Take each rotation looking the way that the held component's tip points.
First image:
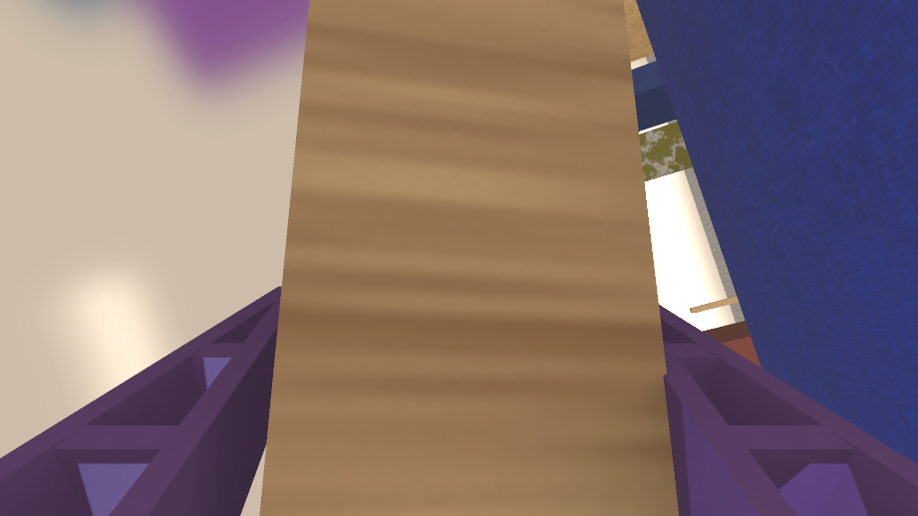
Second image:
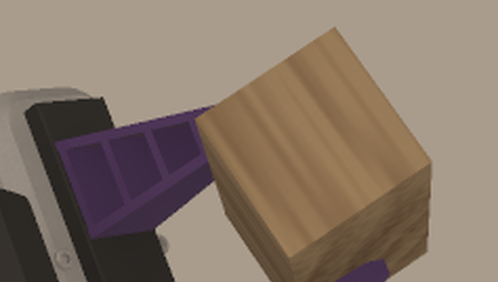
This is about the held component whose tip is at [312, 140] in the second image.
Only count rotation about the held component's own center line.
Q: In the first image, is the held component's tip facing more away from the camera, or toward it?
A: Away
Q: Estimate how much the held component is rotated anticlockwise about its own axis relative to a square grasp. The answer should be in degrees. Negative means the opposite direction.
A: -12
